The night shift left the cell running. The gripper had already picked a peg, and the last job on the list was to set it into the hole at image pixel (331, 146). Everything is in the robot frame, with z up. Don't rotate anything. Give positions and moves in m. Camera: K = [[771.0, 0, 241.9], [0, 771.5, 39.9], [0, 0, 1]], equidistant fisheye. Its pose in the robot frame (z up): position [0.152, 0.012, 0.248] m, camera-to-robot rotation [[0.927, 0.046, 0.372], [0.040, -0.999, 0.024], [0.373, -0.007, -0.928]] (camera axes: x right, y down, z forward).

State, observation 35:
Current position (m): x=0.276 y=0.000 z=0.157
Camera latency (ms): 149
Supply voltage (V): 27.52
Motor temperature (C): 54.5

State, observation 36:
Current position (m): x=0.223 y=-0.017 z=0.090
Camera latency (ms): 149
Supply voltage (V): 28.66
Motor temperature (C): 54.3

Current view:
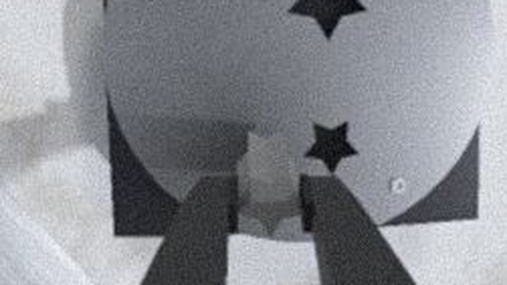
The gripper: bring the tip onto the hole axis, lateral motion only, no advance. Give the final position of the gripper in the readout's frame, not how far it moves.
x=0.241 y=-0.015 z=0.096
